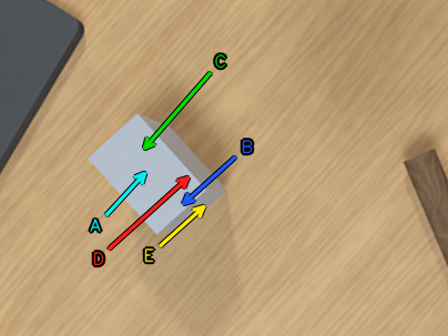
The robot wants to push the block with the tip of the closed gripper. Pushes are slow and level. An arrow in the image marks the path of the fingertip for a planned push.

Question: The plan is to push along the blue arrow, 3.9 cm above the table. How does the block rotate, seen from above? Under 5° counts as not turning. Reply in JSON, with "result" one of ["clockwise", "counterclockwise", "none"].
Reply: {"result": "clockwise"}
